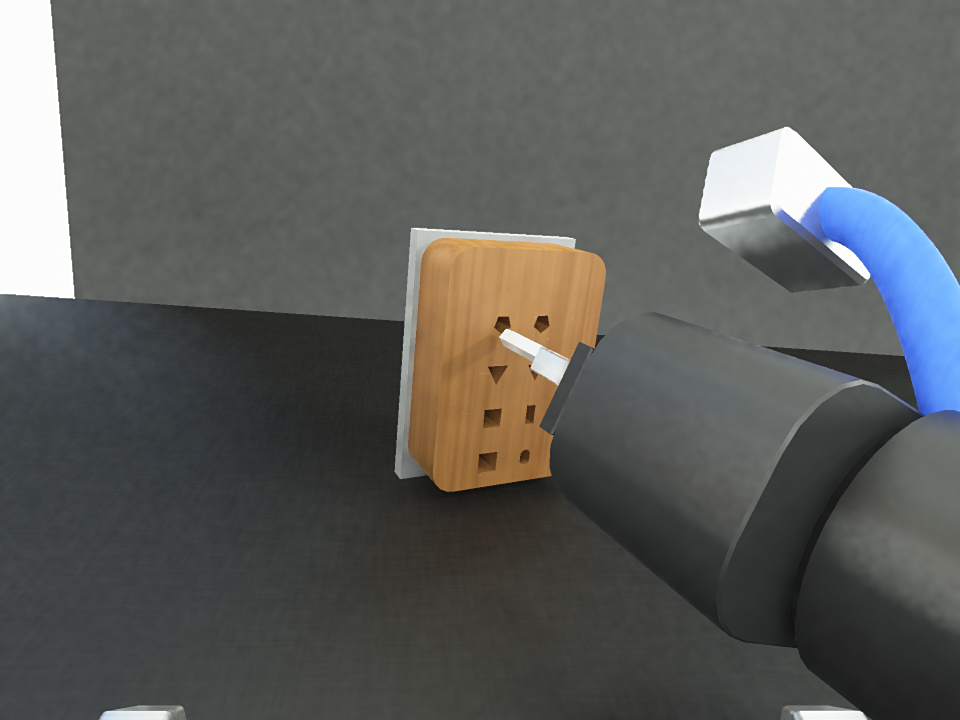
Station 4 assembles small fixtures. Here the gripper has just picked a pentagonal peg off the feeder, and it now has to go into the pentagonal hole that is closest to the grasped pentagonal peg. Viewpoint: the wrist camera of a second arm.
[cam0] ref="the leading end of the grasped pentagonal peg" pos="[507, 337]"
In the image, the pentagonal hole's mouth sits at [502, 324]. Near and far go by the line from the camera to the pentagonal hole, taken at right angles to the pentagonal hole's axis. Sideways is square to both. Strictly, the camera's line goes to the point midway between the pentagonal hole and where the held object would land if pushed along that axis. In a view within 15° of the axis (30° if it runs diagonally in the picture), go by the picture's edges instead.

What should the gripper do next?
Roll the pentagonal peg 21° counterclockwise, as seen from its rear end. Shift the pentagonal peg 4 mm up in the image and 2 mm toward the camera. Then push it straight in.
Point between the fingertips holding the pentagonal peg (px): [554, 365]
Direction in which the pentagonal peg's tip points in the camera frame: [-0.46, -0.29, 0.84]
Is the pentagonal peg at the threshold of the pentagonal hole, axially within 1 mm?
No
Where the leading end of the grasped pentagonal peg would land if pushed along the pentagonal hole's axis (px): [502, 334]
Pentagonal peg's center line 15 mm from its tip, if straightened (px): [525, 346]
